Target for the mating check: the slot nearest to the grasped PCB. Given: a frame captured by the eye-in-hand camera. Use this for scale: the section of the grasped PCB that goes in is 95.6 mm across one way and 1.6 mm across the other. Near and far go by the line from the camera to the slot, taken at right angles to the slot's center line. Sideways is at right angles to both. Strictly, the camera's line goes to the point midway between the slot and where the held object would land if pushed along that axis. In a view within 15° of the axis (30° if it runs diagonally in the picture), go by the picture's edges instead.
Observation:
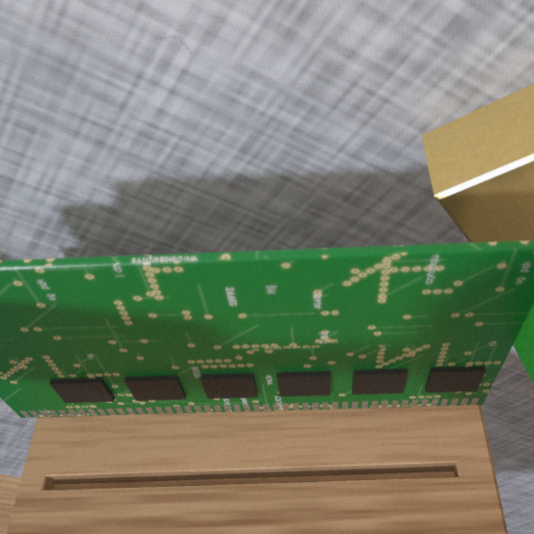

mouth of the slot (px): (246, 475)
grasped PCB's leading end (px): (248, 408)
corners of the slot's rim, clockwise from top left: (50, 475), (451, 462), (453, 475), (47, 488)
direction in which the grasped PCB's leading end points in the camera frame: [0.05, 0.61, 0.79]
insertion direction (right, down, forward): [0.09, 0.66, 0.75]
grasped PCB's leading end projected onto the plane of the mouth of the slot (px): (263, 455)
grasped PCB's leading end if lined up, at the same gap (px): (228, 430)
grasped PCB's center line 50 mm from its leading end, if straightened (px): (204, 264)
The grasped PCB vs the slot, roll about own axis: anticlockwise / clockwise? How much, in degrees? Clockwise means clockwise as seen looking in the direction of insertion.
0°
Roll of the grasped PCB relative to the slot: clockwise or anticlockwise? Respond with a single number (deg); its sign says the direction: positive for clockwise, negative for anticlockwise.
0
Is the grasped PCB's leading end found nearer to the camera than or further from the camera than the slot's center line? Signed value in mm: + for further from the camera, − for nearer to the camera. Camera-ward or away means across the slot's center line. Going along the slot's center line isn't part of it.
2.9
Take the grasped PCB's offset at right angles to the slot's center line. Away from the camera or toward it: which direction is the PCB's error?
Away from the camera.
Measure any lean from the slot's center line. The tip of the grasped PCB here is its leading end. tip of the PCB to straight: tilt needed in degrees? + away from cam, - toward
-4°
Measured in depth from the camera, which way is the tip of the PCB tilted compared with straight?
Away from the camera
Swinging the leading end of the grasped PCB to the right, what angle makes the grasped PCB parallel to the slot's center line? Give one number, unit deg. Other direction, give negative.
1
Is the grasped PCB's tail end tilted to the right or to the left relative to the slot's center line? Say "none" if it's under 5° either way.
none
